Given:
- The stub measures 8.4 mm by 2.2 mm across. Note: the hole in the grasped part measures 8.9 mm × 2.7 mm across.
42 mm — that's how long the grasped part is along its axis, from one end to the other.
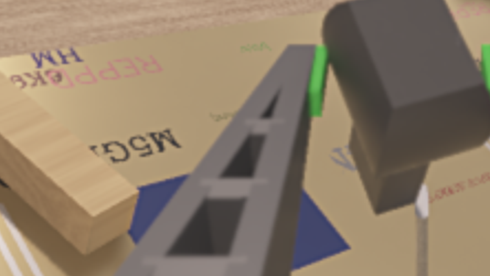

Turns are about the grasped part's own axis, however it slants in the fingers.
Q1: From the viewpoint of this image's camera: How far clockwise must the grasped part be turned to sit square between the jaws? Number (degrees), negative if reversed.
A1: 20.9
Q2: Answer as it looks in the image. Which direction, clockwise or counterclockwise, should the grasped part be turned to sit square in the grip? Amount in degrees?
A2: clockwise, 20.9°
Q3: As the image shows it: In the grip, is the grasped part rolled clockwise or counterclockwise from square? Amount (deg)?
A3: counterclockwise, 20.9°
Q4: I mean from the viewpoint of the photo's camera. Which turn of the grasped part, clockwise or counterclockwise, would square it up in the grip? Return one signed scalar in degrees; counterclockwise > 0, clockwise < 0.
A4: -20.9
